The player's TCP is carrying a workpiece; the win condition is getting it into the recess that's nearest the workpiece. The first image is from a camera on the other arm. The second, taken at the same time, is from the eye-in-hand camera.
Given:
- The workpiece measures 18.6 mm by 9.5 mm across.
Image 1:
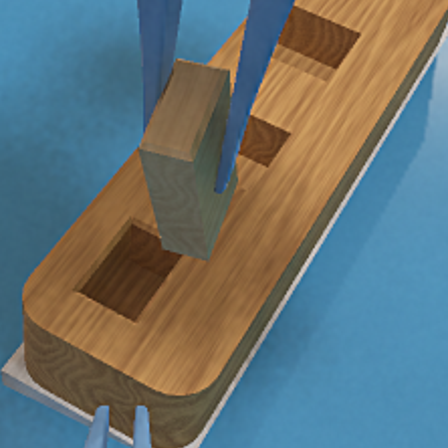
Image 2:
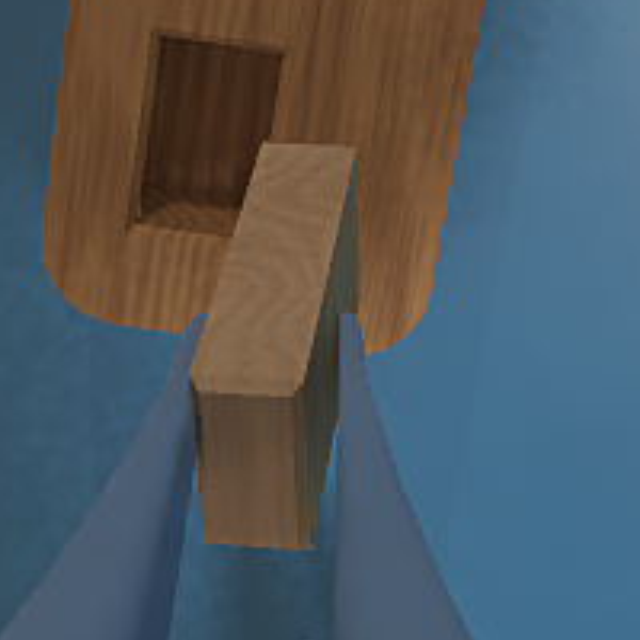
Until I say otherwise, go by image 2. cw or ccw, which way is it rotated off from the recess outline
ccw
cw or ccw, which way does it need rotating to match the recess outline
cw
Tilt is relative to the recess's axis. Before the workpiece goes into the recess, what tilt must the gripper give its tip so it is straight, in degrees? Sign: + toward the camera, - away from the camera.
-16°
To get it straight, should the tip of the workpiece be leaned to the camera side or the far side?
Lean it 16° to the far side.
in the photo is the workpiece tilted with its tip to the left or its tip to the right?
right
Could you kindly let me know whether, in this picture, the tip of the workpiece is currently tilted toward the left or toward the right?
The tip is tilted toward the right.
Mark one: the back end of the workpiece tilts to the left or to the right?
left
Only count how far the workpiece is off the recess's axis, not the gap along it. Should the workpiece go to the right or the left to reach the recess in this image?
The left
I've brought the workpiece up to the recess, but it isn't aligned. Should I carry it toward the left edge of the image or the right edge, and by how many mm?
The left edge, 13 mm
